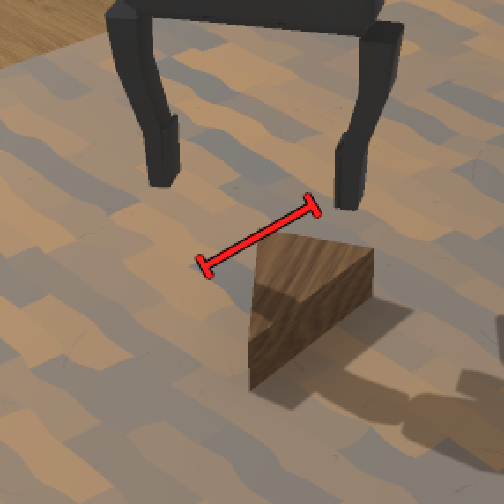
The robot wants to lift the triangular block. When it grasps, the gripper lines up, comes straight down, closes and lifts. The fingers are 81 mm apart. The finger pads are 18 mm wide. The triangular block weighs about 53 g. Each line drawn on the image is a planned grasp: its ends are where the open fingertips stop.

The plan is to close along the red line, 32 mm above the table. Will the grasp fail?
Yes.
